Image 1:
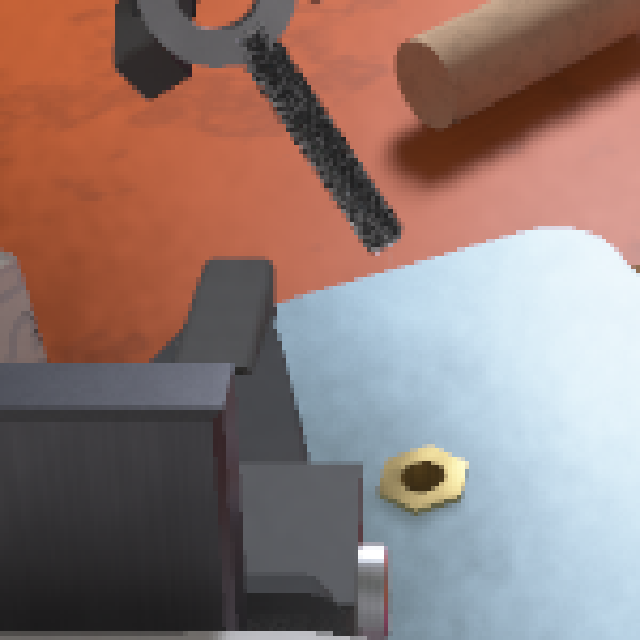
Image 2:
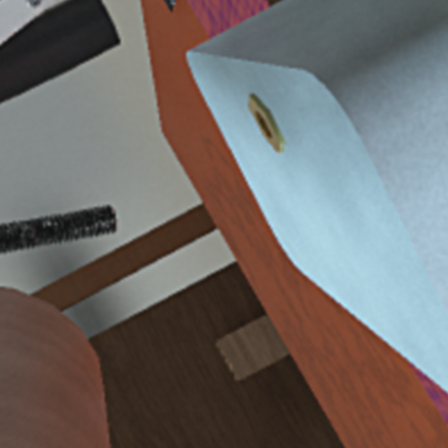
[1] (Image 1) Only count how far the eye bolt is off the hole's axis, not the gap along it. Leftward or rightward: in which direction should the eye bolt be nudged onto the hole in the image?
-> Rightward
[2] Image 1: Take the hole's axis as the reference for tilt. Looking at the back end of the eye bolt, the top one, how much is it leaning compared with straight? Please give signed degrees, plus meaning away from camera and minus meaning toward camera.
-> +10°
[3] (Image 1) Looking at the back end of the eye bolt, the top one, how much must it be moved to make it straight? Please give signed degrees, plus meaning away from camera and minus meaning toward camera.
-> -10°
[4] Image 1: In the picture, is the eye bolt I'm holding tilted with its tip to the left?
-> No
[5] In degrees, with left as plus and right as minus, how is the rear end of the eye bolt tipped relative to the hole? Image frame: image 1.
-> +25°
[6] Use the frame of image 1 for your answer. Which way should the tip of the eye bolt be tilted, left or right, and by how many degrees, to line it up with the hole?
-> Left, 25 degrees
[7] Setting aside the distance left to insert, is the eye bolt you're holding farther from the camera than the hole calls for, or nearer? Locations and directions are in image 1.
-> Farther
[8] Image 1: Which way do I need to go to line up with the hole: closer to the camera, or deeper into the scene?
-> Closer to the camera.
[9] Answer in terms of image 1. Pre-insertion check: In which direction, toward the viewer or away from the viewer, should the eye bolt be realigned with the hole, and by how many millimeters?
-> Toward the viewer, 6.6 mm
